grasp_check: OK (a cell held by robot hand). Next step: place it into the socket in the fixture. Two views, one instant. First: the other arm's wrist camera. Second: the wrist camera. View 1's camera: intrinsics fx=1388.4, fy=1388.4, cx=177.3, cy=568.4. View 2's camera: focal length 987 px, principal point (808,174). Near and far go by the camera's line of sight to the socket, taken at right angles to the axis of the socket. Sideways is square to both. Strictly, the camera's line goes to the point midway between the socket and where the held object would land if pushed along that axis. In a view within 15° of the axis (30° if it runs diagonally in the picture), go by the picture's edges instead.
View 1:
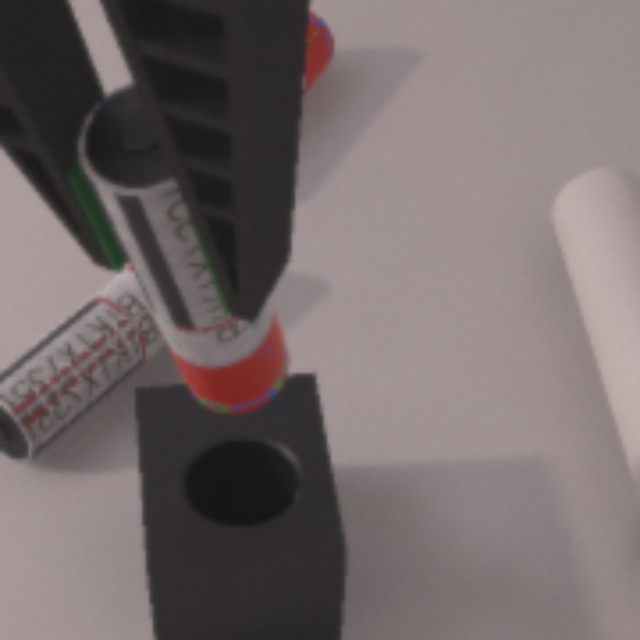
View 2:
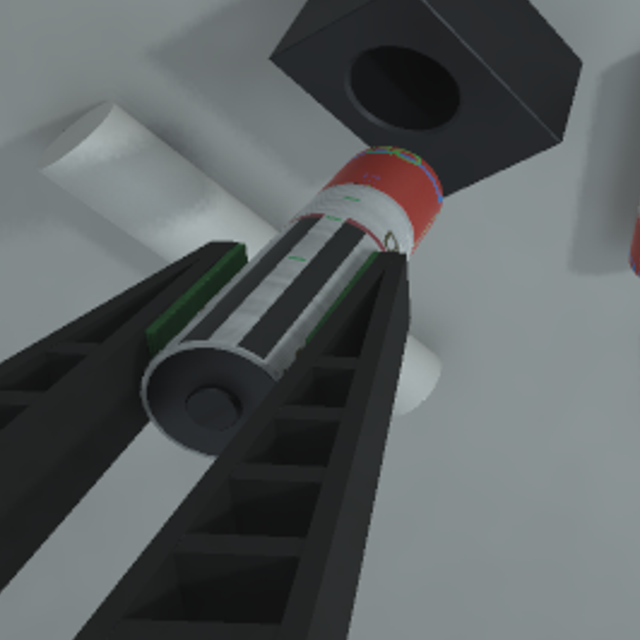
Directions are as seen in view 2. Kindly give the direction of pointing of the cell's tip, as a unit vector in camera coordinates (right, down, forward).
[-0.05, -0.39, 0.92]

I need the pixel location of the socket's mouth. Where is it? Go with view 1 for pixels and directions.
(241,479)

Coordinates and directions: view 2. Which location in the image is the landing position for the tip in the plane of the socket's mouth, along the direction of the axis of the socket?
(426,114)

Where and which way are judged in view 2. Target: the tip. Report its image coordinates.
(392,191)

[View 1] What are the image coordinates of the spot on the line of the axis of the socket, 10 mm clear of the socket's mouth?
(240,442)

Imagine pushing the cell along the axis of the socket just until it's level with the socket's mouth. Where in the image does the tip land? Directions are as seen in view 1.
(239,453)

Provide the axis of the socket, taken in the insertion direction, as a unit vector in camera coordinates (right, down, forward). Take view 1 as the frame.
[0.05, 0.60, 0.80]

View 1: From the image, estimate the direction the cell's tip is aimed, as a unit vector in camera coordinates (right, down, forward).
[0.23, 0.33, 0.92]

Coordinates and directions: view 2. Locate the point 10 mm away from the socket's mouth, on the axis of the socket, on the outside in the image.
(388,124)

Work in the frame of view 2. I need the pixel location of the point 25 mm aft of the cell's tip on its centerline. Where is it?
(340,254)

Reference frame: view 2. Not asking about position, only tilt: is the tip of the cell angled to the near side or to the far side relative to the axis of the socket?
far side

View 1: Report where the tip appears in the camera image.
(237,366)

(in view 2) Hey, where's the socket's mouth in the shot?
(403,92)

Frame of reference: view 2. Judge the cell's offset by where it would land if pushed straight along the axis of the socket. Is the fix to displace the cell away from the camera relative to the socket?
No

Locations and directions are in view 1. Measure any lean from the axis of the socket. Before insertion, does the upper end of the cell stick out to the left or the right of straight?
left
